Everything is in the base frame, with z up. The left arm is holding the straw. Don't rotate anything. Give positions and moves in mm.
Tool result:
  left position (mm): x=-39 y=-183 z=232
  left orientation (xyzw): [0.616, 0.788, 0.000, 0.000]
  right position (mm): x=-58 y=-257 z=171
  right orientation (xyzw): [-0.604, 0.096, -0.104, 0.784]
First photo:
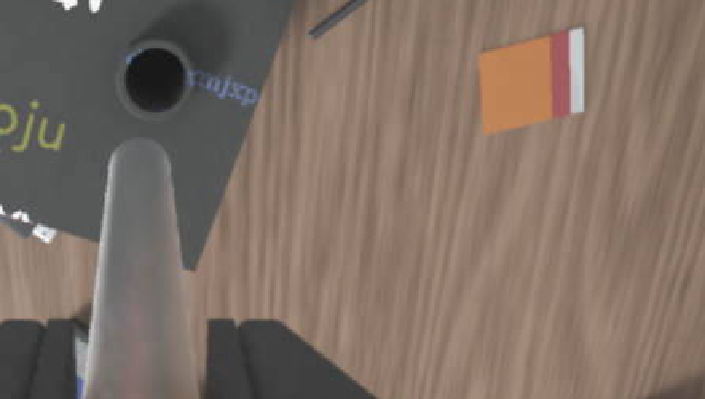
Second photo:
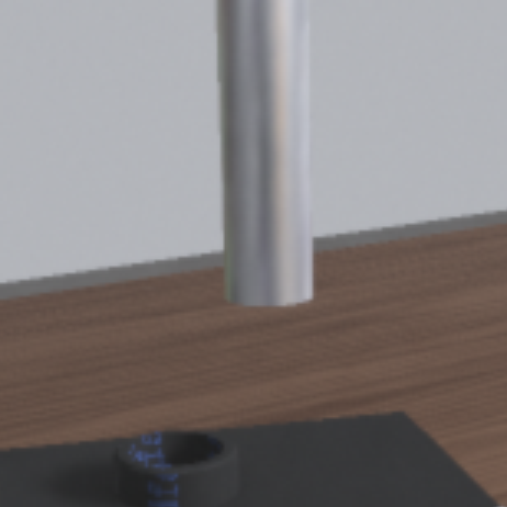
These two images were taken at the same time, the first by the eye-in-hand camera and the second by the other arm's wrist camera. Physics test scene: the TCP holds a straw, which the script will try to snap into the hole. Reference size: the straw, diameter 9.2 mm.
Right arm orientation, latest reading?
[-0.604, 0.096, -0.104, 0.784]
